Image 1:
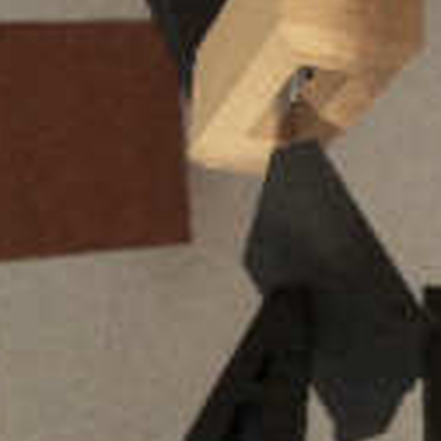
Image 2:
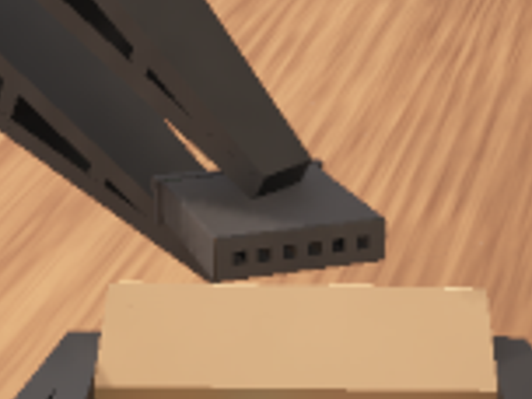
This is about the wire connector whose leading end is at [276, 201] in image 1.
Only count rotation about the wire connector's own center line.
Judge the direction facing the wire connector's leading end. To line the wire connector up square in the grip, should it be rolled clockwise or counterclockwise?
clockwise
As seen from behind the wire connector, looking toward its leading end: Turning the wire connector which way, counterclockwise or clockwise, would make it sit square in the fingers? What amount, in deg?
14.4° counterclockwise
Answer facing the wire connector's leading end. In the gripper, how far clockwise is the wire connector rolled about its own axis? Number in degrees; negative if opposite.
-14.4
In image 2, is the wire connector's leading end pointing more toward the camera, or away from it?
toward
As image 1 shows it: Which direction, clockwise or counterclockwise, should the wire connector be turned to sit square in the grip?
counterclockwise
